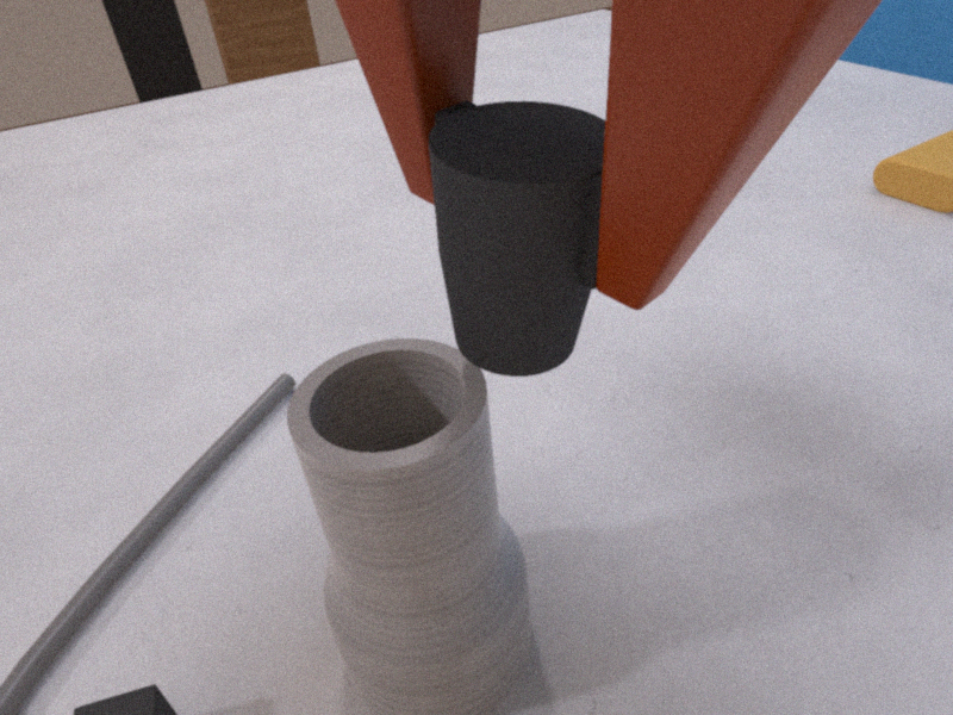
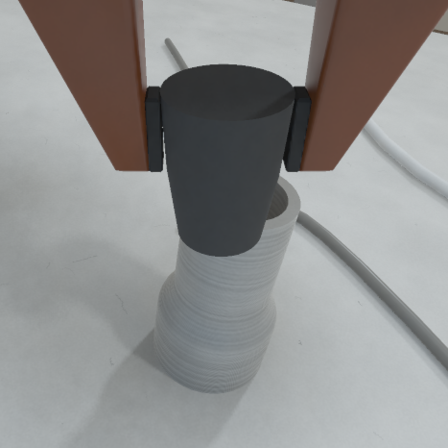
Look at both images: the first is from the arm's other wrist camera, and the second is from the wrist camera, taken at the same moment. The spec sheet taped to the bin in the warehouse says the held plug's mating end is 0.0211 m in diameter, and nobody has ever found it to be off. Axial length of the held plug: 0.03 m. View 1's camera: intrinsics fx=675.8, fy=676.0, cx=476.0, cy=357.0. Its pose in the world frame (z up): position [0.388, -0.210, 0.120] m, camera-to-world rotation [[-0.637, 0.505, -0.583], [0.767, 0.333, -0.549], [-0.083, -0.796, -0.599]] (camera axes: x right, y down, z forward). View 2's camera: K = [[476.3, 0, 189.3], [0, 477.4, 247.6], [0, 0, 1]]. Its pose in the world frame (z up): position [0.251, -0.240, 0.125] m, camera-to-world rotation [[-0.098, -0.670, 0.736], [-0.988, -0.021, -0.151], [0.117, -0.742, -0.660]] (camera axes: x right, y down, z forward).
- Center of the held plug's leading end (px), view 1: [515, 335]
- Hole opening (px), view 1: [387, 396]
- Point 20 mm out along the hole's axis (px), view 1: [361, 271]
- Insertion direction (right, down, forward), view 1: [0.08, 0.80, 0.60]
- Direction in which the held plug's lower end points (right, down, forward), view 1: [0.00, 0.75, 0.67]
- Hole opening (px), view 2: [243, 192]
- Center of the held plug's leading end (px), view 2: [219, 228]
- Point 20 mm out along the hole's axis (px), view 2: [261, 116]
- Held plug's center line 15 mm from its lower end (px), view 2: [223, 166]
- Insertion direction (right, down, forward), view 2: [-0.12, 0.74, 0.66]
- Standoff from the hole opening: 3.4 mm
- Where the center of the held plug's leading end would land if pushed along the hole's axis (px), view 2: [217, 240]
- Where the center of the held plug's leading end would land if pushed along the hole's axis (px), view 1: [516, 354]
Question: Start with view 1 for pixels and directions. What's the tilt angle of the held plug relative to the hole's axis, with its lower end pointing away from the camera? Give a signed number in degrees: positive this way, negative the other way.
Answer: 5
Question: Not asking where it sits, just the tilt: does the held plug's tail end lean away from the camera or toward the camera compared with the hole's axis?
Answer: Toward
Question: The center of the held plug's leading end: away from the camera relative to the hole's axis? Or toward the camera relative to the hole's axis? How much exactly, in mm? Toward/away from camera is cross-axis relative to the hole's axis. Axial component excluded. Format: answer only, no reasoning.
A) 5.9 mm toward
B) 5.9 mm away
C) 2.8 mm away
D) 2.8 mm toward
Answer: B
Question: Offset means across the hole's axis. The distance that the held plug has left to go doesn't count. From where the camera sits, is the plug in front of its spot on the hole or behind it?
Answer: behind
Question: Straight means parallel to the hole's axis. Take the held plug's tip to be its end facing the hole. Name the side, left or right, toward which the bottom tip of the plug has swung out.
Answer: left
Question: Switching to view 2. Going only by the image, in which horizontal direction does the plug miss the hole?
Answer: Leftward
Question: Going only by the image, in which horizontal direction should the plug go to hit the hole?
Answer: Rightward
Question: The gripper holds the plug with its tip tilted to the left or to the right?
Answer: The tip is tilted to the right.
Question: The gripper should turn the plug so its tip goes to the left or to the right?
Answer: So the tip goes to the left.
